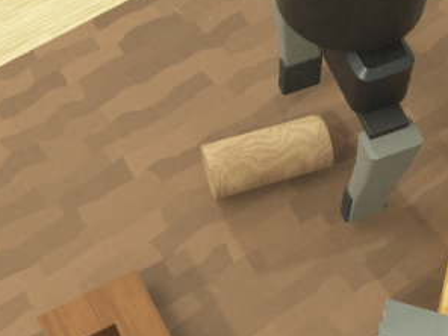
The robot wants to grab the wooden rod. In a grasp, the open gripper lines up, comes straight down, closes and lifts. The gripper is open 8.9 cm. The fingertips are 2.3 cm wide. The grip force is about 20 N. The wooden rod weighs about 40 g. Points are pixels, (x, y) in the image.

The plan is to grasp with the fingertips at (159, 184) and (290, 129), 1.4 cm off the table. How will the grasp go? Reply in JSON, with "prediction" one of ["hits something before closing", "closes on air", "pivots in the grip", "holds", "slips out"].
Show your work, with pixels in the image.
Way in: a finger hits the wooden rod at (302, 128).
Answer: {"prediction": "hits something before closing"}
